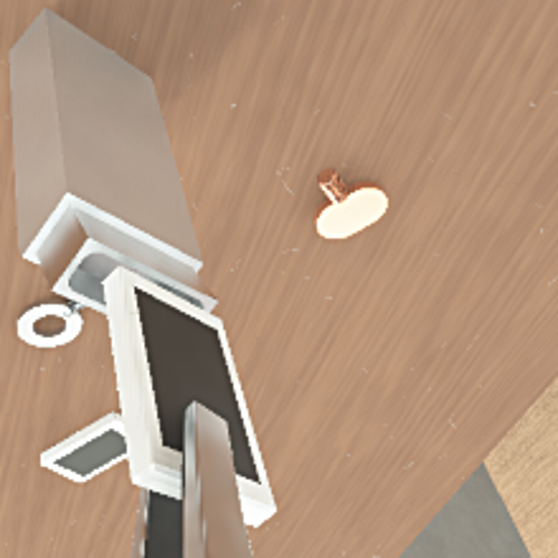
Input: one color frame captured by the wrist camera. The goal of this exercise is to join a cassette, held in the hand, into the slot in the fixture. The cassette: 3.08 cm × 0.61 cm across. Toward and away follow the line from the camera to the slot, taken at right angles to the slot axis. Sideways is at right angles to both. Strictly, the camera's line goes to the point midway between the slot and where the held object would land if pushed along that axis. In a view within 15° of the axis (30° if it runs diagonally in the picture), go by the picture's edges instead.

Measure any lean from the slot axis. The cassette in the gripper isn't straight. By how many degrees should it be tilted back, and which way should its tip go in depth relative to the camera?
4°, tip away from the camera

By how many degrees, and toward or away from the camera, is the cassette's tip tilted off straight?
4 degrees, toward the camera.

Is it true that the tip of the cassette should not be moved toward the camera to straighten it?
Yes

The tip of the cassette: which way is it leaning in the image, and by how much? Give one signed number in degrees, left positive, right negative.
-14°

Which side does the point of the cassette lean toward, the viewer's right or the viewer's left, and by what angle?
The viewer's right, 14°

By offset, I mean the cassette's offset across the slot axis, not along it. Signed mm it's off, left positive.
-4.2 mm

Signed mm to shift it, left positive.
4.2 mm

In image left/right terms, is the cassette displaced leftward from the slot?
No
